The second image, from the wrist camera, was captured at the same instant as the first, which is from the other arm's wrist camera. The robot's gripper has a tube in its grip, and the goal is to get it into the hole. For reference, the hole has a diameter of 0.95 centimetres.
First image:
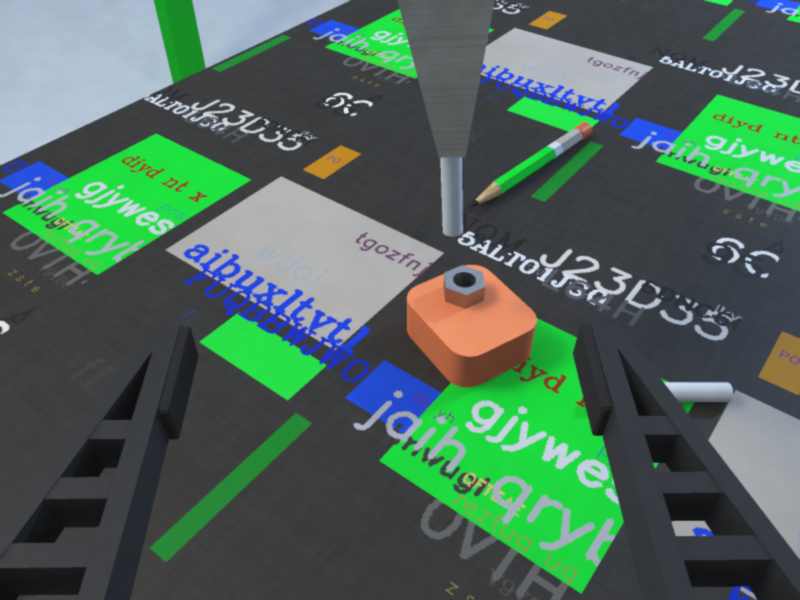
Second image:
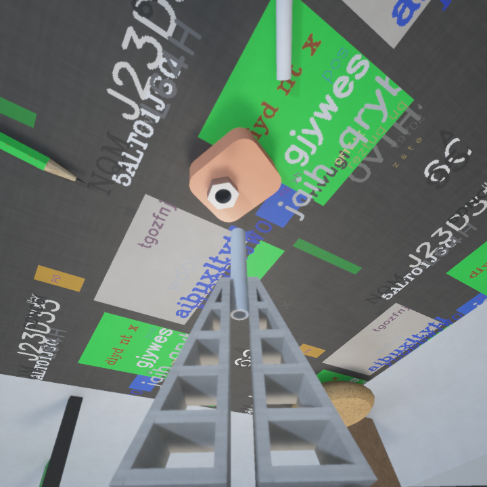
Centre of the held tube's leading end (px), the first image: (452, 231)
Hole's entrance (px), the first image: (464, 279)
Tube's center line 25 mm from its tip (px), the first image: (451, 170)
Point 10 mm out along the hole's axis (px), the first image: (465, 260)
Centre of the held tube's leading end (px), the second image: (238, 233)
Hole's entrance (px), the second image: (223, 196)
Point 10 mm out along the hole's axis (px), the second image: (224, 205)
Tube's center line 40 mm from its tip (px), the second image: (239, 296)
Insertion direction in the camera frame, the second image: [-0.12, -0.62, 0.78]
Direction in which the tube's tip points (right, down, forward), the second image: [-0.01, -0.68, 0.73]
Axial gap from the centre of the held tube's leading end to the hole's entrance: 28.4 mm
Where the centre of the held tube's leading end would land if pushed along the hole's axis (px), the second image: (232, 204)
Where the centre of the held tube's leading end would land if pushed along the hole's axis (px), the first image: (449, 287)
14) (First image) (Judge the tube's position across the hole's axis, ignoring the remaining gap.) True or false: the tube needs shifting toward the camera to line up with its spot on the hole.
False
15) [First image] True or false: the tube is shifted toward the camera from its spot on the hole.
True
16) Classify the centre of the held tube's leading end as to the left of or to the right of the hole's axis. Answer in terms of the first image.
Left
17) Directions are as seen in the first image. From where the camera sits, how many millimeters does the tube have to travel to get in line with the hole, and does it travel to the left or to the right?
5.8 mm, to the right
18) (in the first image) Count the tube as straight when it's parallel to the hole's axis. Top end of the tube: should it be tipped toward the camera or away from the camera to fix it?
toward
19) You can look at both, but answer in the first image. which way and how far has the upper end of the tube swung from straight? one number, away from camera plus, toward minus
+6°
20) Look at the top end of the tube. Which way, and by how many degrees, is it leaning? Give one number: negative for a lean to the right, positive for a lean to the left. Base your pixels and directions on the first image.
+4°
